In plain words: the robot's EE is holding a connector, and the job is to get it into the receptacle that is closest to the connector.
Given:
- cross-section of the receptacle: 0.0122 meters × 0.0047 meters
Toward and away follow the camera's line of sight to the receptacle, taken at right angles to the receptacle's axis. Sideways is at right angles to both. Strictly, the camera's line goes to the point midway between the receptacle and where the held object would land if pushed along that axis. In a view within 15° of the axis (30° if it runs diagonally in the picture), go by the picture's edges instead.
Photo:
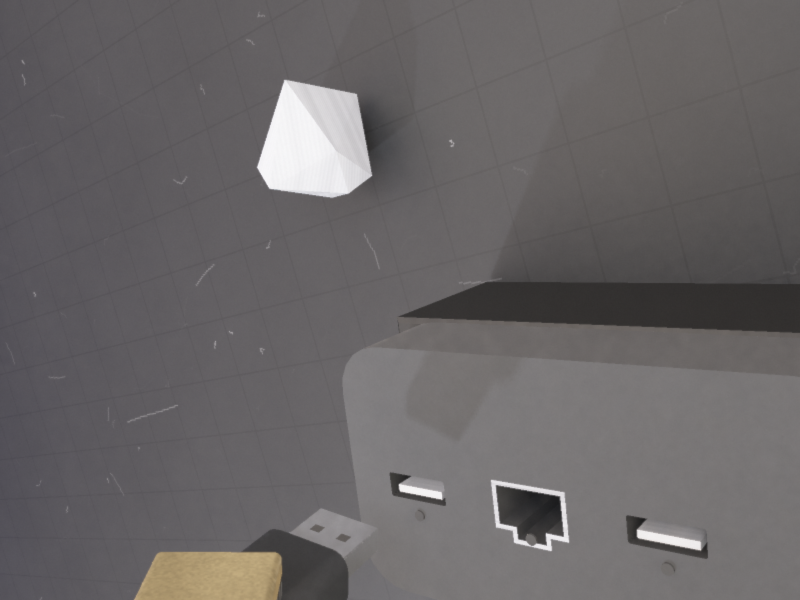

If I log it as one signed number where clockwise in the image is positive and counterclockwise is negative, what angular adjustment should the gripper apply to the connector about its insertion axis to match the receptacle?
-10.6°
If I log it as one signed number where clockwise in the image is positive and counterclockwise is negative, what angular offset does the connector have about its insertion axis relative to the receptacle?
10.6°
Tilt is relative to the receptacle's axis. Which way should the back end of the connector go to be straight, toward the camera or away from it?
Away from the camera, by 4.0°.
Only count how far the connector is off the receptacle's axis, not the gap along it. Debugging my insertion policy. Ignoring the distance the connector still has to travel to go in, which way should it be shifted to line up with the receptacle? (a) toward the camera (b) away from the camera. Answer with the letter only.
a
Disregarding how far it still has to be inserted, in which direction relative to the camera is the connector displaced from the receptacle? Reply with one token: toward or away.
away
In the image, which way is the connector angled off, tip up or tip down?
Tip up
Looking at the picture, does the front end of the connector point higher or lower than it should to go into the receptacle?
higher
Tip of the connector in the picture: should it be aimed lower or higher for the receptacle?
lower
